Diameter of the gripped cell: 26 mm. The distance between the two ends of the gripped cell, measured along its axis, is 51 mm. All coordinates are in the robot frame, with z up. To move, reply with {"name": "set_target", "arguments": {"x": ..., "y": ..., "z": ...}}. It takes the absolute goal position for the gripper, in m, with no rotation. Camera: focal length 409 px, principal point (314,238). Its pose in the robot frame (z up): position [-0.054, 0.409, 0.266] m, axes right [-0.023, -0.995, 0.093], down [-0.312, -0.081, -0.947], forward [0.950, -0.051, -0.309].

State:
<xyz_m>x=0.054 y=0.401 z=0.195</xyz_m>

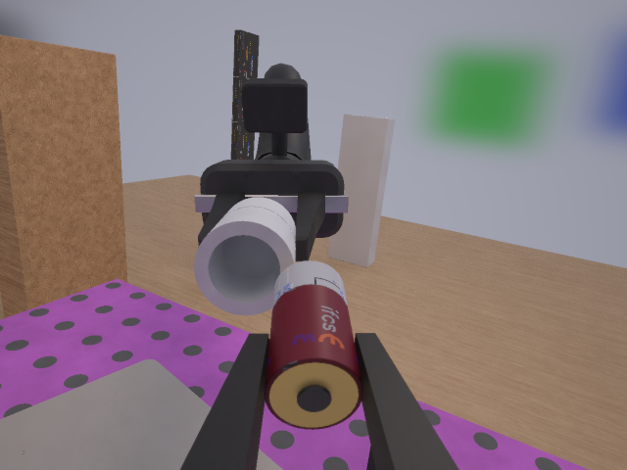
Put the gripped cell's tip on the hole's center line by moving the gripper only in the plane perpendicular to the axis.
{"name": "set_target", "arguments": {"x": 0.054, "y": 0.426, "z": 0.200}}
